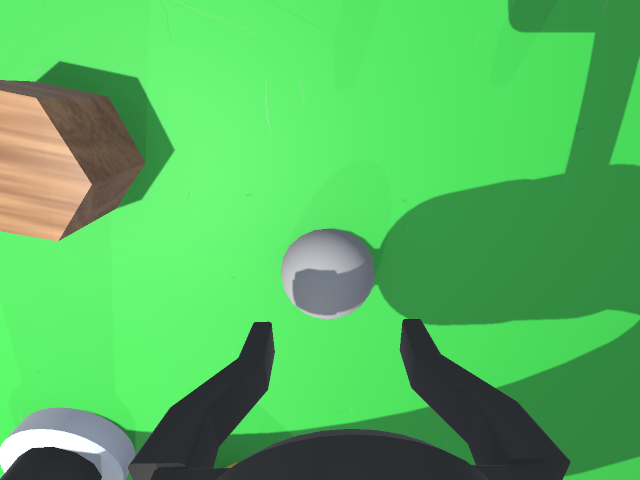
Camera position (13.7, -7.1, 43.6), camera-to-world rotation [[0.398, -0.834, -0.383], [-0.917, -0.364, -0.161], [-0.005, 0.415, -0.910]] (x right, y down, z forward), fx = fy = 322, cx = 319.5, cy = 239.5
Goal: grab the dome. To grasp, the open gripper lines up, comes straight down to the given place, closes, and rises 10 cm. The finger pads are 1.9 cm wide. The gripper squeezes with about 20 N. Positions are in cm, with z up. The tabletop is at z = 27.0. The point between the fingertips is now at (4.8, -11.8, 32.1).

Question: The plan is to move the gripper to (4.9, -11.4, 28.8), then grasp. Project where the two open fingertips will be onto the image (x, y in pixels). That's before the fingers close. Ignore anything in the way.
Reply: (276, 292) and (382, 290)

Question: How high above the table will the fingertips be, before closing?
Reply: 1.8 cm

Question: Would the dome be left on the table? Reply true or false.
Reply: true

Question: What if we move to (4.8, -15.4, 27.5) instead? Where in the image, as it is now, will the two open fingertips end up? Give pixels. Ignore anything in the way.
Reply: (340, 304) and (436, 302)

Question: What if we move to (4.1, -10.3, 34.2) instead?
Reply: (224, 374) and (370, 371)
